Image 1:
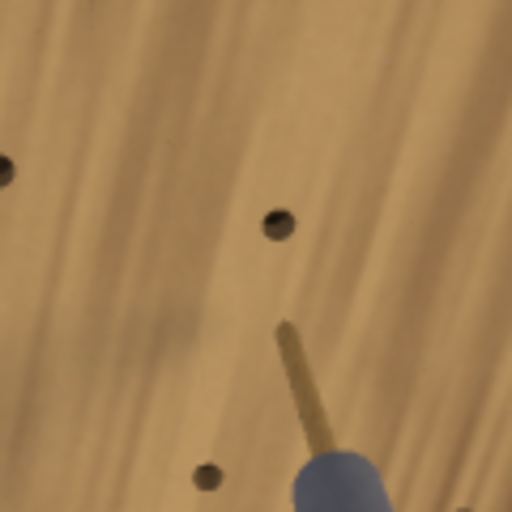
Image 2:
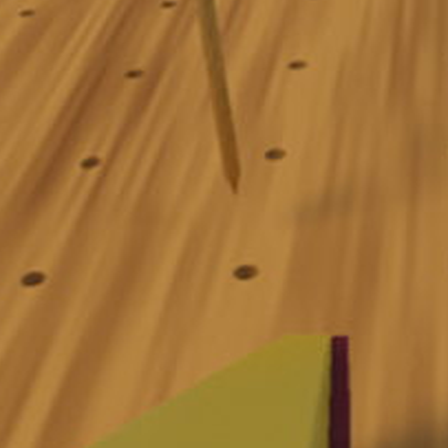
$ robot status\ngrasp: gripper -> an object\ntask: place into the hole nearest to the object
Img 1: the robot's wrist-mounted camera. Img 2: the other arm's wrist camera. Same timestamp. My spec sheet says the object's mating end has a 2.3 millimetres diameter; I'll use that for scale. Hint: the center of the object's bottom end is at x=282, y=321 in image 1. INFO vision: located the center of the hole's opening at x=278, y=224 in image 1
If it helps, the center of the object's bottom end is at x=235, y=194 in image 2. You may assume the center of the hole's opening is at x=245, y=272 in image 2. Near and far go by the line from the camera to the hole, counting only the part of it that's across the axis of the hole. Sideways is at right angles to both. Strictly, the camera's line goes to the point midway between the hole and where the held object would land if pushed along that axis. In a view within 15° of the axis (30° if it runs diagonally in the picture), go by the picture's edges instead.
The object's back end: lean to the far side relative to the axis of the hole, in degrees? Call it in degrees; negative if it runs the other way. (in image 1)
-1

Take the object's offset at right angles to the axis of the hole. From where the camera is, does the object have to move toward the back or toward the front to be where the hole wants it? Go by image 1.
front

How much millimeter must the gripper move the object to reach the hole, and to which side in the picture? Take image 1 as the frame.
3 mm to the right
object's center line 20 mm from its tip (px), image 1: x=307, y=398
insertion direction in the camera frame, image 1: [0.00, -0.49, 0.87]
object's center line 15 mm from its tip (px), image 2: x=219, y=92
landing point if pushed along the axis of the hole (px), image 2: x=244, y=238
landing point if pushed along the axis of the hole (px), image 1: x=272, y=296
